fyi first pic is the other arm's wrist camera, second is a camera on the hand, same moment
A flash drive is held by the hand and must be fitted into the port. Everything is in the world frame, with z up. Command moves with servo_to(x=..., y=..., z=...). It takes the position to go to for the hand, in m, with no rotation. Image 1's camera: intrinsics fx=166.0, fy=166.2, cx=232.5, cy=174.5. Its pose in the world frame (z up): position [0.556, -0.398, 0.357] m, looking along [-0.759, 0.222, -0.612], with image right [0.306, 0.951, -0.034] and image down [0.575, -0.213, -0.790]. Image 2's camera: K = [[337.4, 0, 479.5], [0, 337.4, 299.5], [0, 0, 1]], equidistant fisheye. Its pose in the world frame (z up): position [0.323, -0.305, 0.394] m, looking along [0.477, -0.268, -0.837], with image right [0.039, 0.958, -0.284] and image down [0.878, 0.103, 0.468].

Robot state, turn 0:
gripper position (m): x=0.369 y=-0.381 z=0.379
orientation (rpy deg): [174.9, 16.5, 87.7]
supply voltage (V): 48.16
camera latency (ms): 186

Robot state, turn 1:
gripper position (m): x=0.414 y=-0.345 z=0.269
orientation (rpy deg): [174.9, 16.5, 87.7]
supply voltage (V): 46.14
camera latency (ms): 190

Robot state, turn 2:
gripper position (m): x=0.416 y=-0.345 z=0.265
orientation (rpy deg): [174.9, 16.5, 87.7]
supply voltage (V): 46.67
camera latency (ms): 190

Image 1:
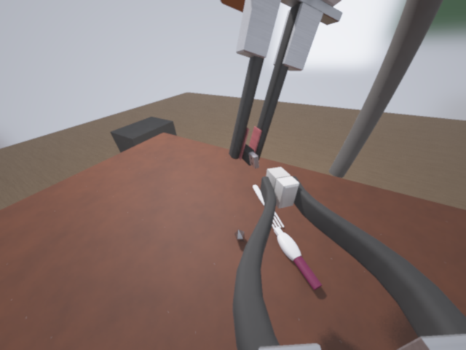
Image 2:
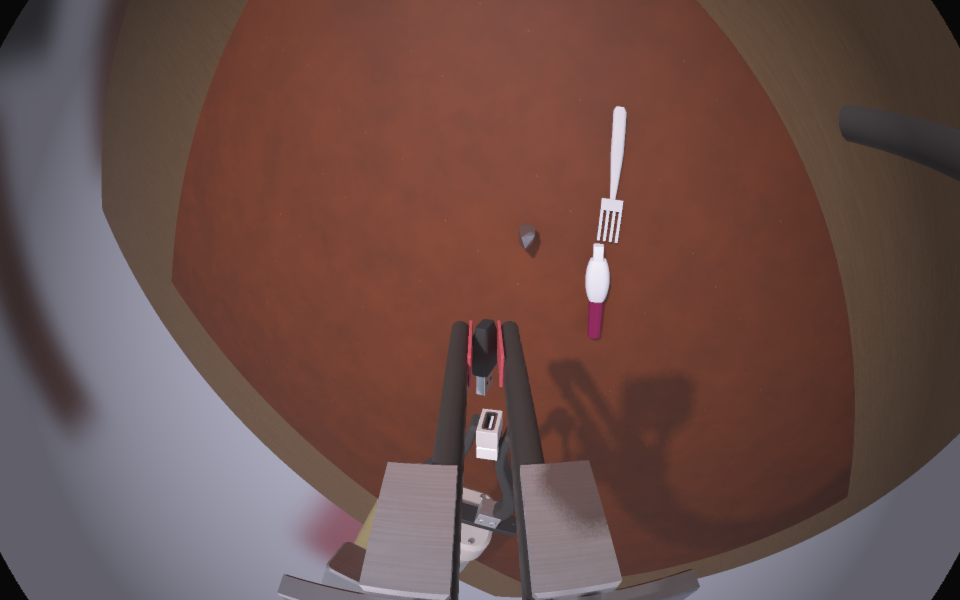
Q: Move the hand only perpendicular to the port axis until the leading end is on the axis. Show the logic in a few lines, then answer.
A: Now at x=0.416 y=-0.345 z=0.265
Move by x=0.000 y=0.002 z=-0.002
x: 0.416 + 0.000 = 0.416
y: -0.345 + 0.002 = -0.343
z: 0.265 - 0.002 = 0.263
=> servo_to(x=0.416, y=-0.343, z=0.263)

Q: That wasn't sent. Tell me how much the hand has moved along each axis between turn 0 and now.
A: x=0.047 y=0.036 z=-0.114
